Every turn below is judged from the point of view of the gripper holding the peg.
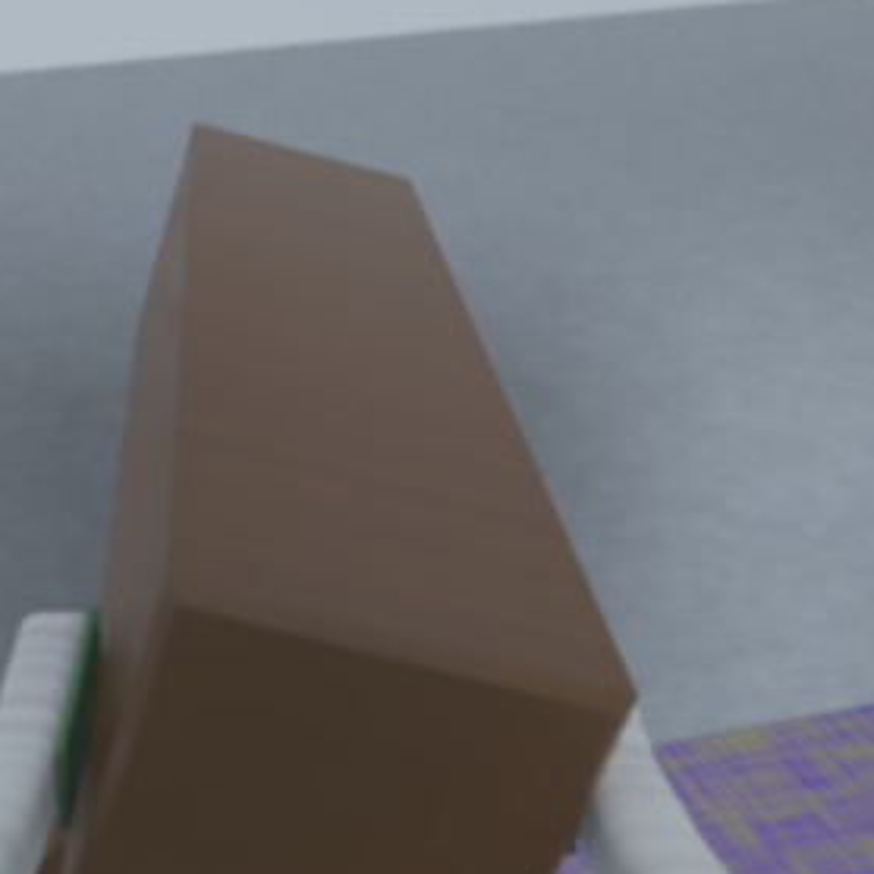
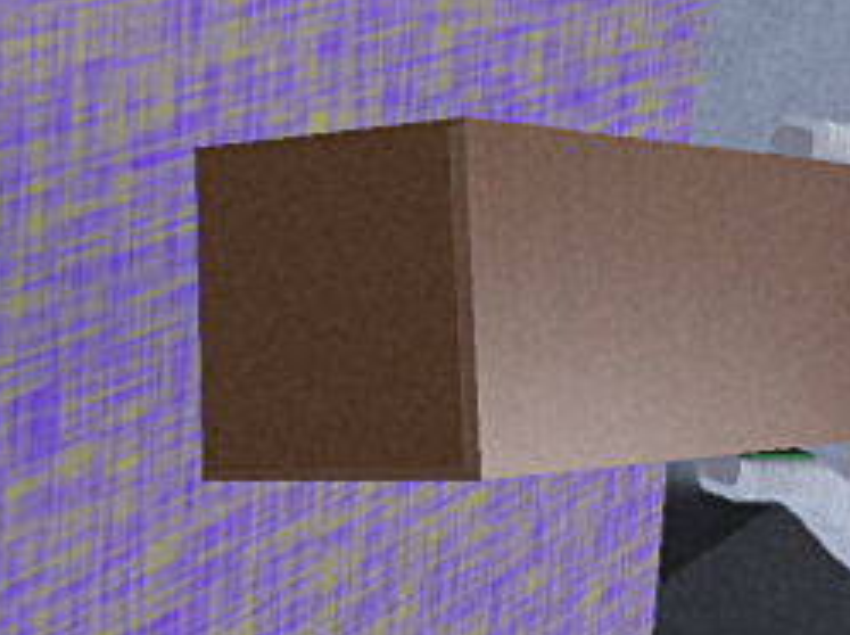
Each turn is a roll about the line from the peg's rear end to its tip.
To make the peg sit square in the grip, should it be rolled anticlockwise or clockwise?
anticlockwise
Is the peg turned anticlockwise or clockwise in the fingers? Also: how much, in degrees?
clockwise, 17°
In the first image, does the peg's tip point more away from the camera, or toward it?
away
